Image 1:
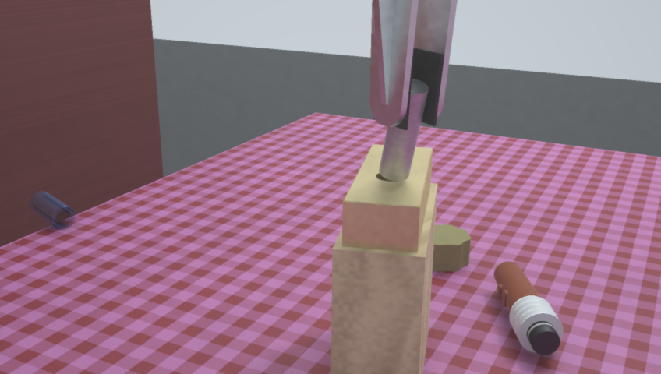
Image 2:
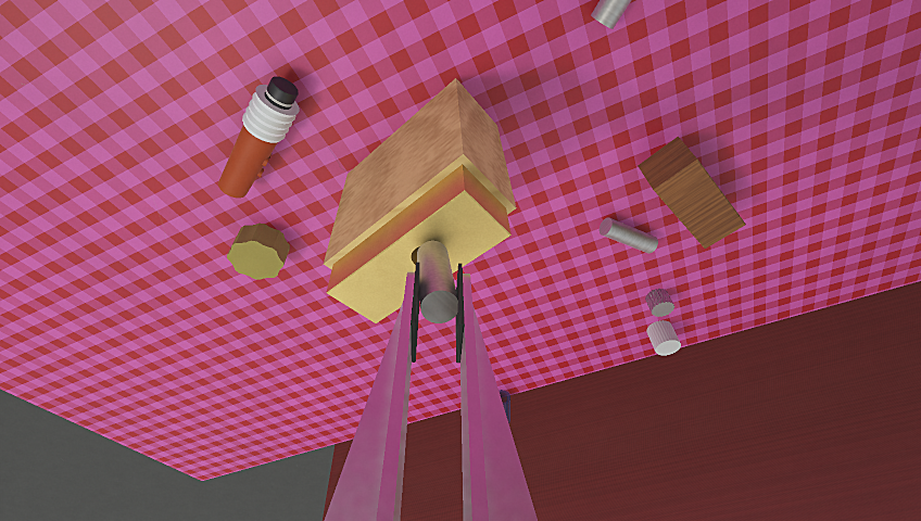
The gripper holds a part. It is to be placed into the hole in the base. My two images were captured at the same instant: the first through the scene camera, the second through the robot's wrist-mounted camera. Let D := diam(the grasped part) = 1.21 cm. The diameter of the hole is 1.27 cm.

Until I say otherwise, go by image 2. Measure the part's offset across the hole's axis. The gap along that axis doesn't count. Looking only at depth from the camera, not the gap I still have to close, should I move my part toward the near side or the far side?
Toward the far side.
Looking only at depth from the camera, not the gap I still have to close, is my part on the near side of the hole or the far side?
It's on the near side.
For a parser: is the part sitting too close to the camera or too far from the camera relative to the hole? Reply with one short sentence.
It is too close to the camera.
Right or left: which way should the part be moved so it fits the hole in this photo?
left
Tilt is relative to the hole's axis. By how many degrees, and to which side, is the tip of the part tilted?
3.4° to the left
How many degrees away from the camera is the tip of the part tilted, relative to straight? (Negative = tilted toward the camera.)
16.5°
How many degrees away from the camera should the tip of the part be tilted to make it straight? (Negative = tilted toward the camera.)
-16.5°
